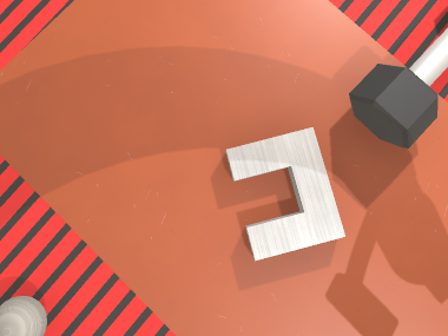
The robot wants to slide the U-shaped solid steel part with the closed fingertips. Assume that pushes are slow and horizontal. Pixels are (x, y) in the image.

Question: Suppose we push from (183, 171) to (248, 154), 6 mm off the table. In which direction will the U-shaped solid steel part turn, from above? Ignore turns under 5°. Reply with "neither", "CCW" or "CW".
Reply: CW
